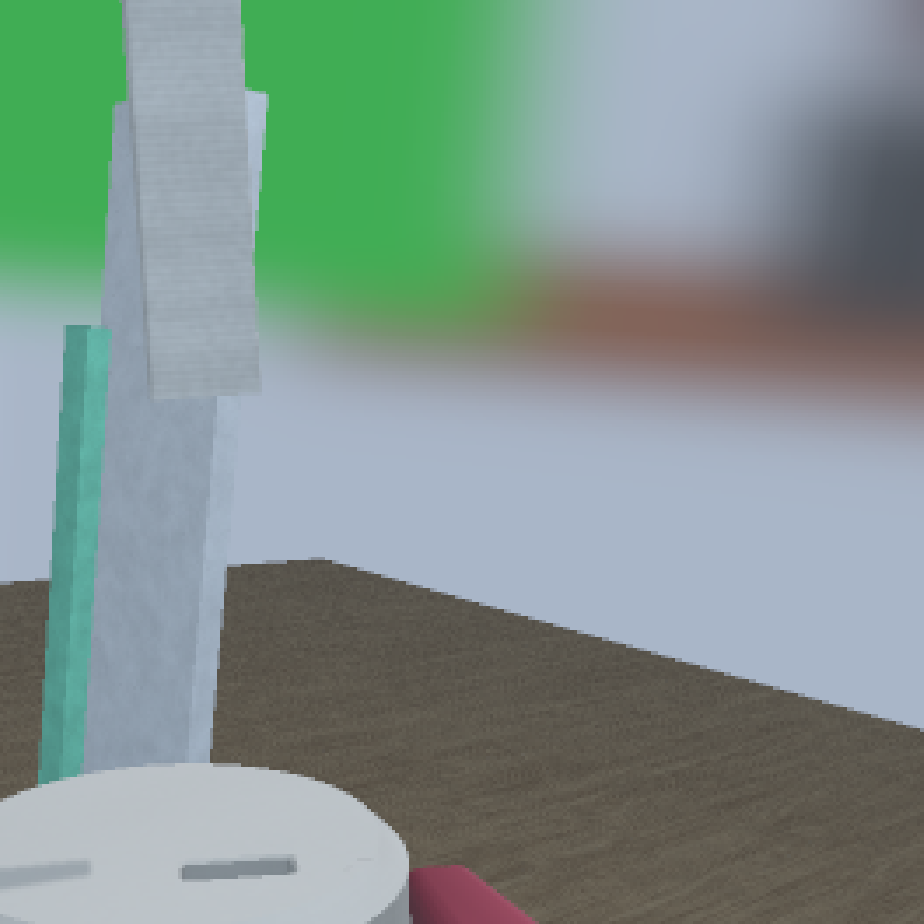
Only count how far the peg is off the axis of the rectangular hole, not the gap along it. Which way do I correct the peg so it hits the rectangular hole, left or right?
right
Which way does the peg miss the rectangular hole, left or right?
left
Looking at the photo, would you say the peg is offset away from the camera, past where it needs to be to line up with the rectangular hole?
Yes
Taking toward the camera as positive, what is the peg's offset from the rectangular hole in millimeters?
-5 mm
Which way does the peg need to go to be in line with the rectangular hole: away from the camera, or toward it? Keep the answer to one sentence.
It needs to go toward the camera.
